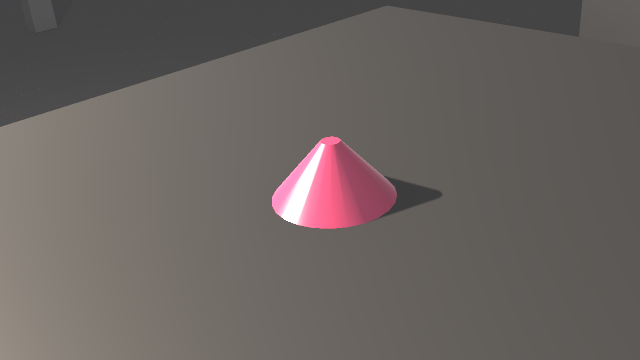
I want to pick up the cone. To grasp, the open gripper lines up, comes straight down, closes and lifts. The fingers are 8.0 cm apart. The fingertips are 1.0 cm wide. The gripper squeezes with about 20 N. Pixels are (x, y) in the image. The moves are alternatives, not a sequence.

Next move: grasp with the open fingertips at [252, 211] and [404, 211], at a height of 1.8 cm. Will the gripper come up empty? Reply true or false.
true

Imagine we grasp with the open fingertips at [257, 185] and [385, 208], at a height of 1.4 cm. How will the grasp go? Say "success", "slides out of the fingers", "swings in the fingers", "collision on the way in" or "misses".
slides out of the fingers
